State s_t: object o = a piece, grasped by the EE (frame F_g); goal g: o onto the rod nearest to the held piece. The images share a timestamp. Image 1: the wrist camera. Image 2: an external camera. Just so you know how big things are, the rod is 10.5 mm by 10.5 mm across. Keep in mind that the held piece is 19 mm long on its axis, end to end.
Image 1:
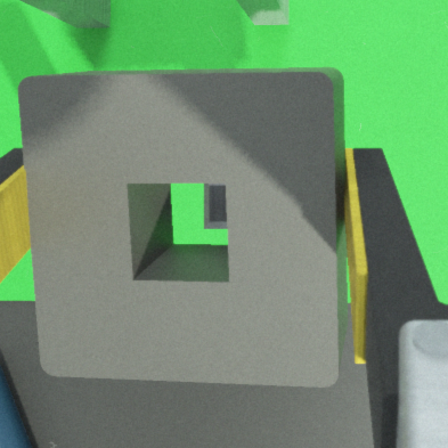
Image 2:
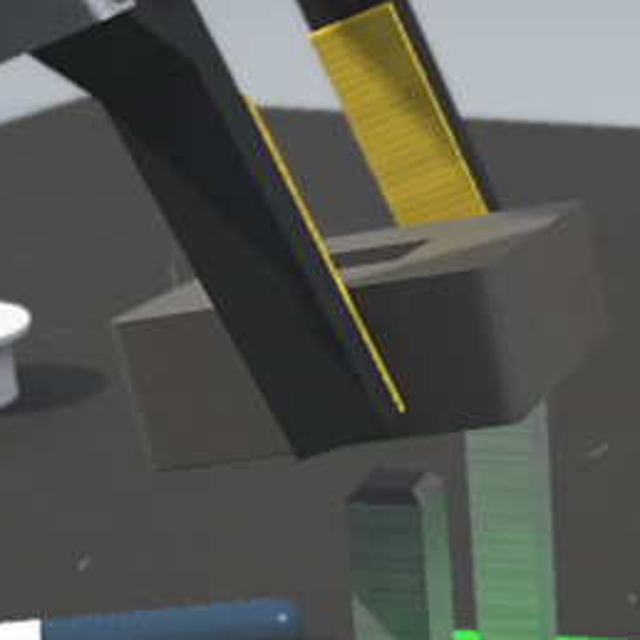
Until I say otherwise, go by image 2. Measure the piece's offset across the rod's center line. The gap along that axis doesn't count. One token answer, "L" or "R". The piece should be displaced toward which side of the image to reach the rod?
L
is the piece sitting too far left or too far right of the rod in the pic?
too far right
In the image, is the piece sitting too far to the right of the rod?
Yes
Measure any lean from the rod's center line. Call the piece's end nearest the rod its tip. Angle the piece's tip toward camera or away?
away
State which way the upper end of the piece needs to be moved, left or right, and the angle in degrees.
Right, 9 degrees
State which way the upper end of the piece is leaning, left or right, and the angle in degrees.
Left, 9 degrees
